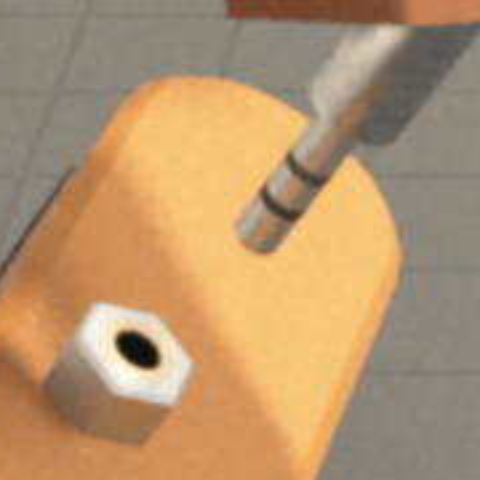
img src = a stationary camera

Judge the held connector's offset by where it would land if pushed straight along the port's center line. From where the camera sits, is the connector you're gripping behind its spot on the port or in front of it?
Behind
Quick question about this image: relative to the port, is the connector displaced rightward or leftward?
It's displaced rightward.
